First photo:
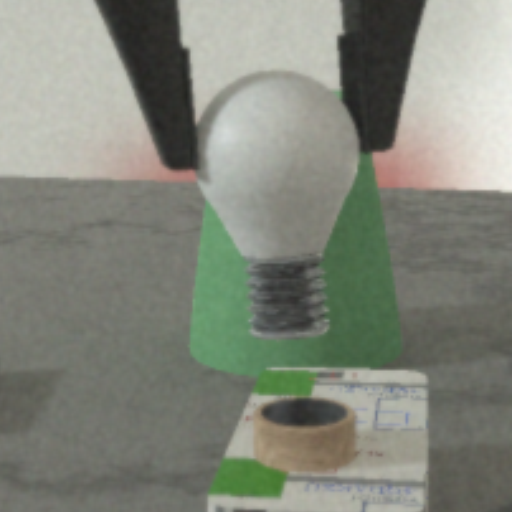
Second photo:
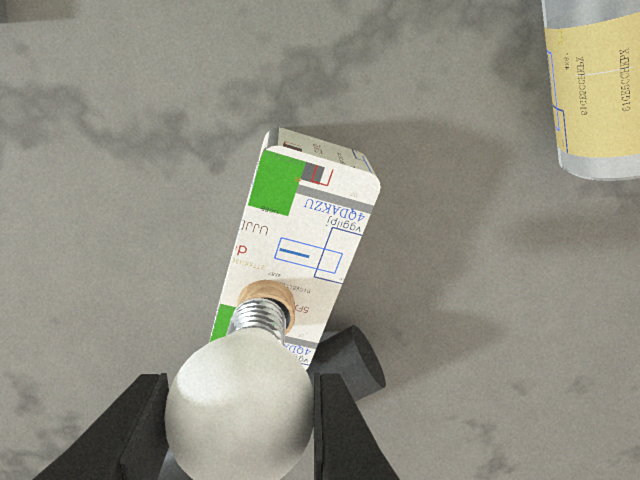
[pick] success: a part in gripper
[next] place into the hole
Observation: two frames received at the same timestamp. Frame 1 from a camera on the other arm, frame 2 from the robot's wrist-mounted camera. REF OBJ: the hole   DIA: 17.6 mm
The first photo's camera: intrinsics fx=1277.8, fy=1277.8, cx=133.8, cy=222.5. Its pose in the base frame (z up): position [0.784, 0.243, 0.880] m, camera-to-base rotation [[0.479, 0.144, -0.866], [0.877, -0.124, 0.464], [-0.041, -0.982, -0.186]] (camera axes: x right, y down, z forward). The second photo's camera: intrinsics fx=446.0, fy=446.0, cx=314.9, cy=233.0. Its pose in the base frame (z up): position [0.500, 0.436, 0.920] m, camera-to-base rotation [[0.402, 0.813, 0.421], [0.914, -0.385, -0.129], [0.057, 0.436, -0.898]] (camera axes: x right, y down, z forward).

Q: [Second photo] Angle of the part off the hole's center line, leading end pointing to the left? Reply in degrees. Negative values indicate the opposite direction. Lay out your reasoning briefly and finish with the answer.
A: Leading end at [259, 320]
50 mm back along its center line: [233, 454]
If it were straight, that would be at [245, 467]
The difference has a component of 13.0 px to the left
At about 4.9 px/mm, that's 13.0 / 4.9 = 2.7 mm
Its tail end leans asin(2.7 / 50) = 3° that way, so its leading end points to the right
Answer: -3

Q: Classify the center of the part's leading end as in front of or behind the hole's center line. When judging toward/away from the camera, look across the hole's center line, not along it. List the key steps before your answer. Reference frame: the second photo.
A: The second photo: leading end at [259, 320], hole at [265, 318]
The first photo: leading end at [289, 332], hole at [304, 412]
Let g be the gap along the axis, d the offset away from the second photo's camera, and s the offset to the right in the second photo
s ≈ -1.9 mm
In the second photo it looks 0.7 mm out along the axis: 0.6 g + 0.8 d + 0.01 s = 0.7
In the first photo it looks 16.5 mm out along the axis: 0.94 g - 0.33 d + 0.03 s = 16.5
Solving: g = 14.2 mm, d = -9.7 mm
Answer: In front

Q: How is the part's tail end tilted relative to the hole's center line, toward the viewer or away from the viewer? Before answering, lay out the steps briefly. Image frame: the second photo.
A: Leading end at [259, 320]
50 mm back along its center line: [233, 454]
If it were straight, that would be at [245, 467]
The difference has a component of 12.1 px toward the viewer
At about 3.3 px/mm, that's 12.1 / 3.3 = 3.7 mm
Its tail end leans asin(3.7 / 50) = 4° that way, so its leading end points away from the viewer
Answer: Toward
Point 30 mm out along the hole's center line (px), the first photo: [301, 267]
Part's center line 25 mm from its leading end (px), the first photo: [279, 212]
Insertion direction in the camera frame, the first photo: [0.04, 0.98, 0.19]
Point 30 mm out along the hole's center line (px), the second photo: [260, 382]
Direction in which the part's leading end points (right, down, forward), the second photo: [-0.01, -0.36, 0.93]
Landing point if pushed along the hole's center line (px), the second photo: [261, 294]
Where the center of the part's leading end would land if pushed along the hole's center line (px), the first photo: [290, 397]

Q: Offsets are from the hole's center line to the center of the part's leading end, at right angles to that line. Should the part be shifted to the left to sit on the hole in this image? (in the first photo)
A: No

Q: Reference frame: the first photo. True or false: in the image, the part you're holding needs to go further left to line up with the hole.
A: False

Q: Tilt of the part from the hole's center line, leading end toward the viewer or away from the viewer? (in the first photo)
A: Toward
